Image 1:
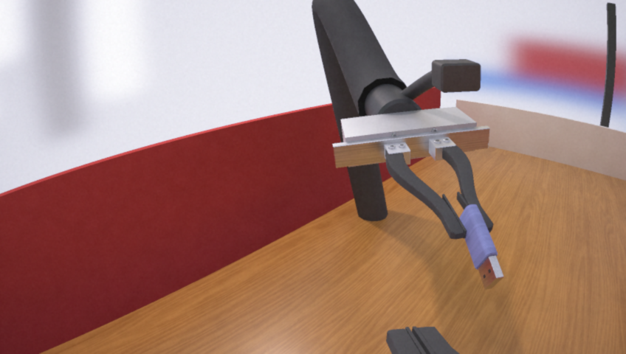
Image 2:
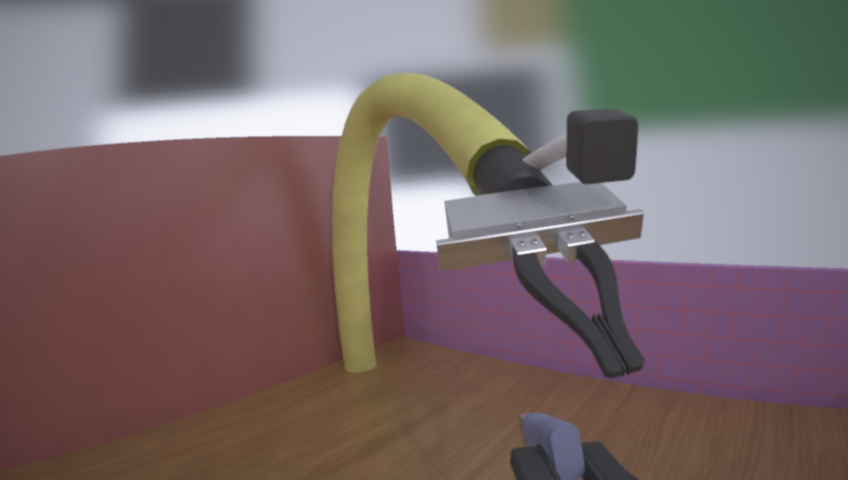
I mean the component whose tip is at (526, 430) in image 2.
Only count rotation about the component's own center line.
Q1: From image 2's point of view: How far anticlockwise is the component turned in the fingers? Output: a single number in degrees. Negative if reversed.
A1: 11
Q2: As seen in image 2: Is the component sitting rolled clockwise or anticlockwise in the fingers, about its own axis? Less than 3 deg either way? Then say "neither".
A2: Anticlockwise
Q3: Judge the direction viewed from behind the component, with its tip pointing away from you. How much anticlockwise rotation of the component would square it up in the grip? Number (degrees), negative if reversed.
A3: -11
